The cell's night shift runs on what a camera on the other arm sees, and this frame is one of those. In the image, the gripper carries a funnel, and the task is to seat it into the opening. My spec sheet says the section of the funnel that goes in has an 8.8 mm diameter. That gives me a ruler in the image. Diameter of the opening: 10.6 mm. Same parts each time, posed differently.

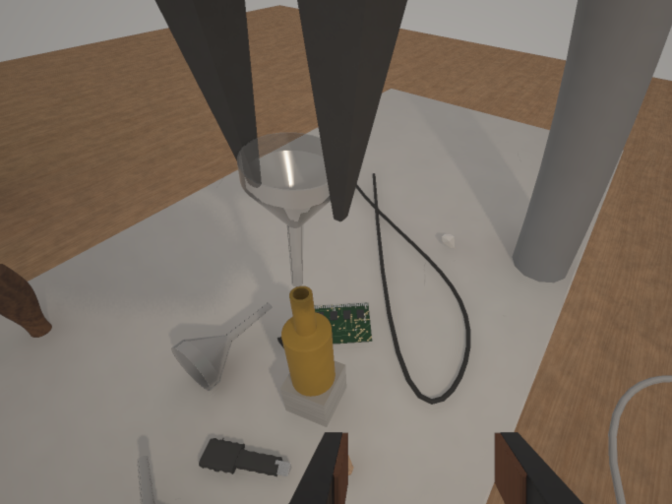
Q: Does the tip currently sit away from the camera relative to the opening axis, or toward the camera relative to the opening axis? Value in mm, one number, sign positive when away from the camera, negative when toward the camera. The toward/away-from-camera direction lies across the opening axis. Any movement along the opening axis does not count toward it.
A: -0.8
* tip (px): (297, 282)
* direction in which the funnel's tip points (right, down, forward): [-0.13, 0.70, 0.71]

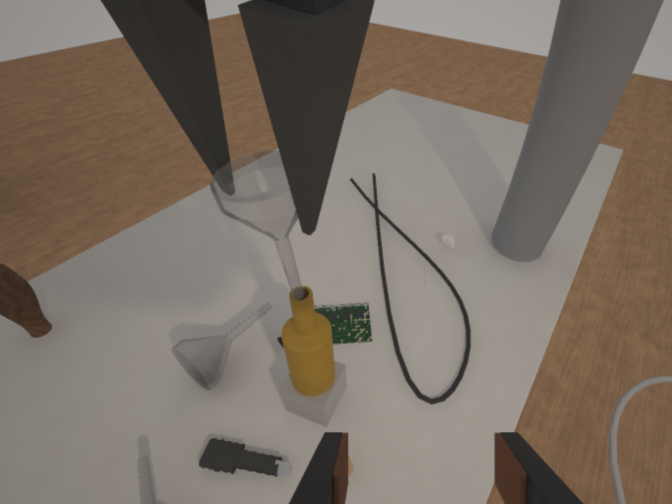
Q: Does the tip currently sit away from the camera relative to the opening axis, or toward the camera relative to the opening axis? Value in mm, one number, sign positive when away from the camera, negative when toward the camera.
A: -1.3
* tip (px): (298, 295)
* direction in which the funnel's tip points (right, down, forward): [0.06, 0.74, 0.67]

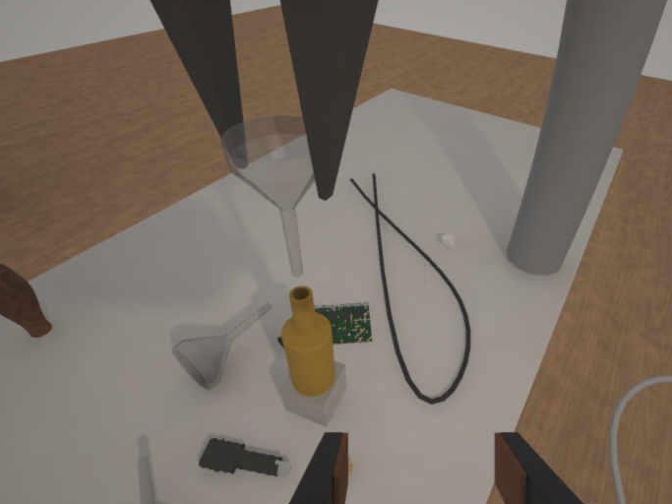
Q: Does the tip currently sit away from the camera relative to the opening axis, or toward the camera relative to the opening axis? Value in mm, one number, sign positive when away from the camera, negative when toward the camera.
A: 0.0
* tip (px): (297, 273)
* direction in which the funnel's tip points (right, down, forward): [-0.04, 0.74, 0.67]

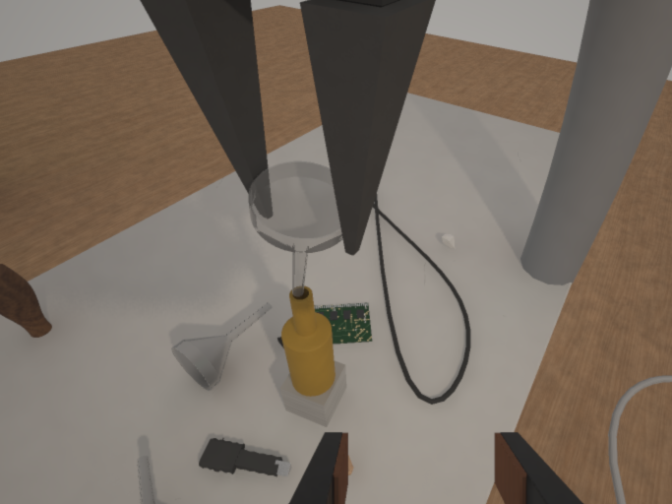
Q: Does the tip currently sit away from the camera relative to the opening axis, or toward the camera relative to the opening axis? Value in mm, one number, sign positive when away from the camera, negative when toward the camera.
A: 1.0
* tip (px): (297, 291)
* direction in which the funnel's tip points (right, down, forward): [-0.21, 0.57, 0.80]

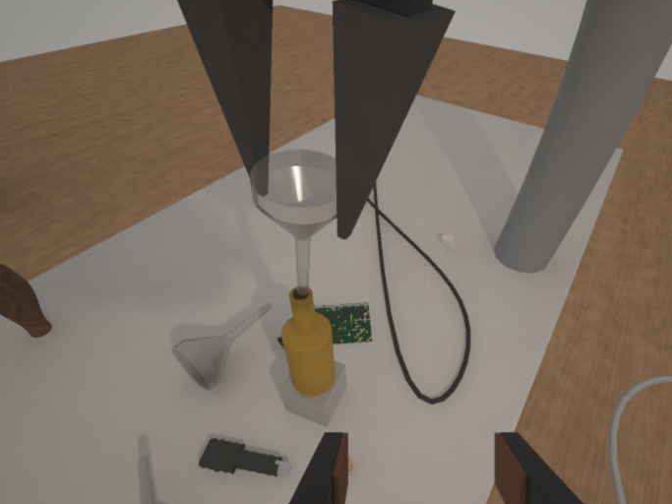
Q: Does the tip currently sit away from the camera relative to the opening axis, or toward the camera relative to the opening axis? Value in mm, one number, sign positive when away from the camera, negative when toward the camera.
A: 0.6
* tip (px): (303, 291)
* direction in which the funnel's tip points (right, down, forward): [-0.14, 0.69, 0.71]

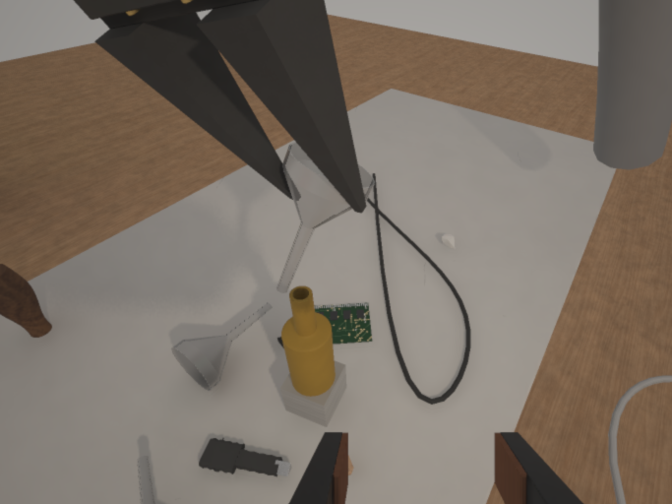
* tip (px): (281, 289)
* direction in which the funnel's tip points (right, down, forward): [-0.42, 0.79, 0.44]

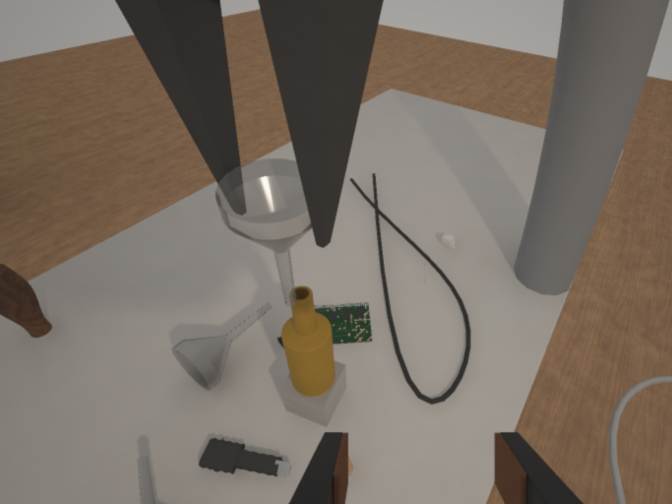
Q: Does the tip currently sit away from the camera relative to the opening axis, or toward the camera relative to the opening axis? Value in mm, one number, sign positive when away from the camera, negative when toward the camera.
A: -6.6
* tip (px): (290, 302)
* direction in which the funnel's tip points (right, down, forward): [-0.07, 0.68, 0.73]
